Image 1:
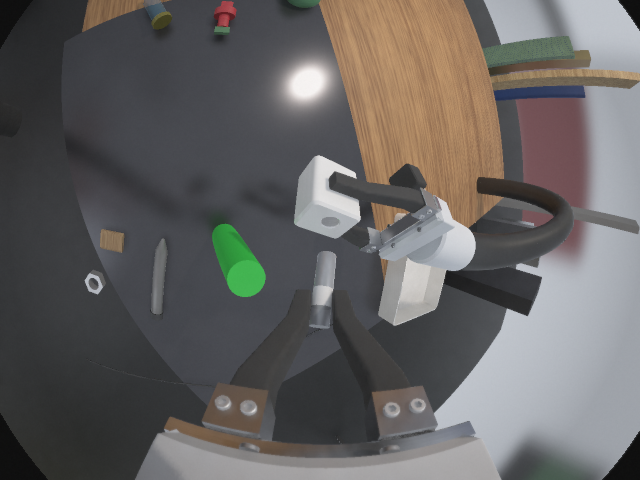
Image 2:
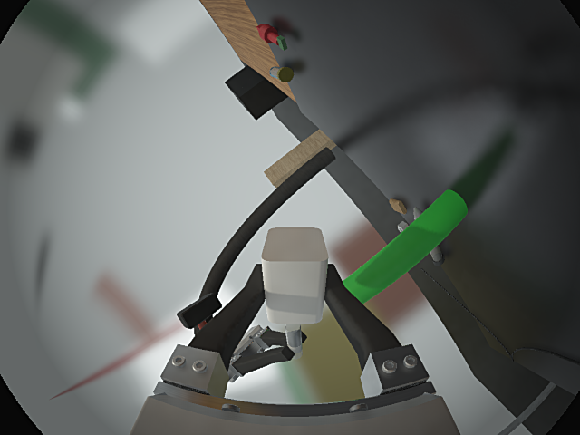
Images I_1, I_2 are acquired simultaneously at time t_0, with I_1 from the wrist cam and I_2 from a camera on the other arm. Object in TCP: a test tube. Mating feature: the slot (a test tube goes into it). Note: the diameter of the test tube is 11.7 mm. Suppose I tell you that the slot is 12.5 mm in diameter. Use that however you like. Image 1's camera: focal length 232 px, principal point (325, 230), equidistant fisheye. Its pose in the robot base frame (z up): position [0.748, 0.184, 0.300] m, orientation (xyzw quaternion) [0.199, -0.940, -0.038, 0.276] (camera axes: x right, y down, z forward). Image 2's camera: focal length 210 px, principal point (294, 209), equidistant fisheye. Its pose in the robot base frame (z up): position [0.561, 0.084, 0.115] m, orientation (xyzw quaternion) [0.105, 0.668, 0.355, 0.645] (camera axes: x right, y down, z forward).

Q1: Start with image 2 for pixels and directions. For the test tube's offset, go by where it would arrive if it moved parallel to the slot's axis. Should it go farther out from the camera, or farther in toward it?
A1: Farther in toward the camera, 2 mm.
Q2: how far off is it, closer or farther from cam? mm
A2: farther, 2 mm
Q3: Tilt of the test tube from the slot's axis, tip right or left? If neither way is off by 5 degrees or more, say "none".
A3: none
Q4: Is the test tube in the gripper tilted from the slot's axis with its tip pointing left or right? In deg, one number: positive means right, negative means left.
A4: -3.2
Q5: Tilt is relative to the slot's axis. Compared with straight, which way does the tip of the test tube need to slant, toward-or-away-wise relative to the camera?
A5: Away from the camera
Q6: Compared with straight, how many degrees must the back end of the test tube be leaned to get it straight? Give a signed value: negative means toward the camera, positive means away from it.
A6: -4.4°
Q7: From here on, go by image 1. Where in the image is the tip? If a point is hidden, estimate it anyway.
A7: (327, 254)
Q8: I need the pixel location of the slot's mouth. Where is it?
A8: (330, 222)
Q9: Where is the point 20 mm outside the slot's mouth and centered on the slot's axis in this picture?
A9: (330, 248)
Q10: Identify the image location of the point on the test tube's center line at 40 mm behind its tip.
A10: (320, 317)
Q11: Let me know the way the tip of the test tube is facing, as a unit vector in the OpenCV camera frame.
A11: [0.10, -0.84, 0.53]
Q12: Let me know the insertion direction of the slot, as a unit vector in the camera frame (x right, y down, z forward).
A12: [0.01, -0.84, 0.54]
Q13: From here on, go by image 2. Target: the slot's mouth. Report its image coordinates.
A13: (292, 304)
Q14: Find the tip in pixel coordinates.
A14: (292, 326)
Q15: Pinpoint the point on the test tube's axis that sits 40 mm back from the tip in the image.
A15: (295, 350)
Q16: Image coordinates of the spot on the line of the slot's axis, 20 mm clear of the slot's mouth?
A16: (292, 324)
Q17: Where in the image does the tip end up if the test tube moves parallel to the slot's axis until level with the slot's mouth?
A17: (292, 302)
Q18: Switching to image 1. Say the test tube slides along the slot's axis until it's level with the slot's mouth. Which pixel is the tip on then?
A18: (327, 221)
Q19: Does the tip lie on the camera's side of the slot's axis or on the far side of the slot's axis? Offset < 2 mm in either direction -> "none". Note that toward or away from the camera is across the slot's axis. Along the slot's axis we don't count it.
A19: none
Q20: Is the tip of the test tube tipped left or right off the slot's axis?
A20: right
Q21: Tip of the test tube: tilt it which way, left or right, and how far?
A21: 5.4° to the left
